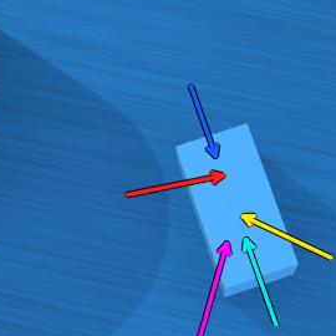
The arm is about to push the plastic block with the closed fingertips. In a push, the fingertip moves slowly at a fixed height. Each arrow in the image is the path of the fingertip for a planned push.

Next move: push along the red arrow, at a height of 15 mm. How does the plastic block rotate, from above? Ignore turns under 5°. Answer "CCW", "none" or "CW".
CW

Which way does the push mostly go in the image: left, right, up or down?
right
